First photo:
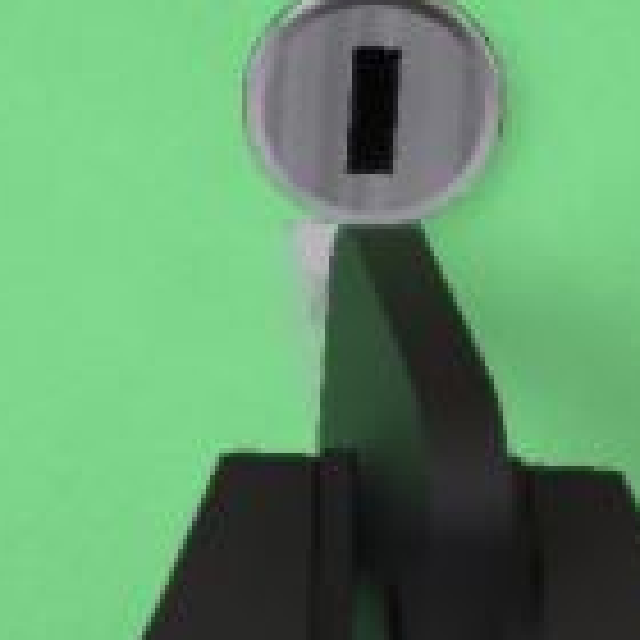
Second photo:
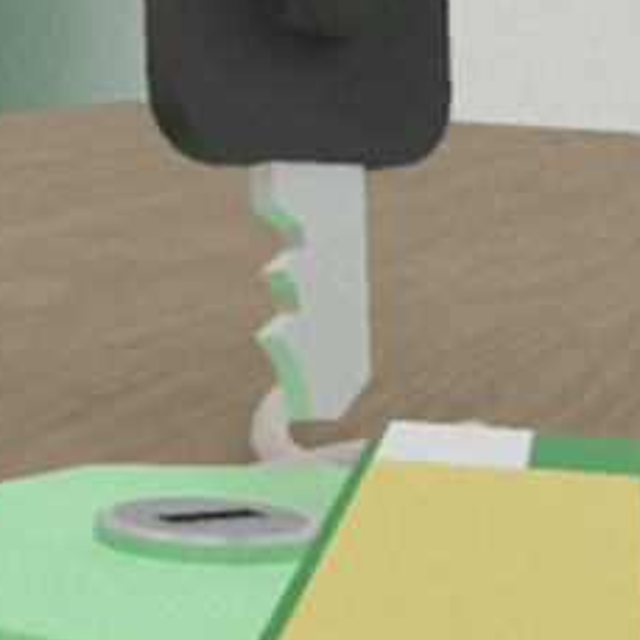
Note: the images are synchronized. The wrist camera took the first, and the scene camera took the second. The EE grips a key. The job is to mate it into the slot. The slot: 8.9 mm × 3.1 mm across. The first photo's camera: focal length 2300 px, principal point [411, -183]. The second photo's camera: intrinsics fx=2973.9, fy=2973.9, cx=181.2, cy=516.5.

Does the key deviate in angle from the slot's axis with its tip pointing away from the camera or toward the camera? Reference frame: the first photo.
toward
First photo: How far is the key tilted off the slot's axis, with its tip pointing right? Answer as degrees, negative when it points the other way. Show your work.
Tip at [299, 239]
30 mm back along its center line: [396, 516]
If it were straight, that would be at [280, 500]
The difference has a component of 115.7 px right
At about 20.06 px/mm, that's 115.7 / 20.06 = 5.8 mm
Its back end leans asin(5.8 / 30) = 11° that way, so its tip points left
=> -11
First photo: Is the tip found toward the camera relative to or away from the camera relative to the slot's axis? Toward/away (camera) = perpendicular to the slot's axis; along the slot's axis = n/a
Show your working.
The first photo: tip at [299, 239], slot at [373, 110]
The second photo: tip at [314, 419], slot at [211, 516]
Let g be the gap along the axis, d the offset away from the first photo's camera, and s the offset to the right in the first photo
s ≈ -4.5 mm
In the first photo it looks 7.9 mm out along the axis: 0.37 g + 0.93 d + 0.04 s = 7.9
In the second photo it looks 7.5 mm out along the axis: 0.98 g + 0.11 d + 0.15 s = 7.5
Solving: g = 7.7 mm, d = 5.6 mm
=> away
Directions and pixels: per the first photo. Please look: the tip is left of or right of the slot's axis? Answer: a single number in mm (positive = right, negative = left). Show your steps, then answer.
Tip at [299, 239], slot at [373, 110]
Gap along the axis ≈ 7.7 mm
Pushed straight in, it lands at [302, 189]
Its miss has a component of 68.3 px left
Scale that way ≈ 15.35 px/mm
Offset = 68.3 / 15.35 = 4.4 mm
=> -4.4
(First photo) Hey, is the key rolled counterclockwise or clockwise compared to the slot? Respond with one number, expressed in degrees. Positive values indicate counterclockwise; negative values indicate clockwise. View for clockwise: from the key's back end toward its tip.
0
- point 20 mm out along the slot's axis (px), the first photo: [374, 243]
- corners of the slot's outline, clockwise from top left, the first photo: [353, 44], [401, 47], [393, 174], [345, 172]
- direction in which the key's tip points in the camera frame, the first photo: [-0.21, -0.29, 0.93]
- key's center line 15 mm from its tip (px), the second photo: [307, 215]
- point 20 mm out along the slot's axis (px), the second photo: [225, 246]
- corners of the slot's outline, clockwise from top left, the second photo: [149, 516], [247, 508], [271, 516], [173, 524]
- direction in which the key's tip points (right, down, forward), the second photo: [0.03, 1.00, 0.01]
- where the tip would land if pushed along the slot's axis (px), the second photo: [308, 521]
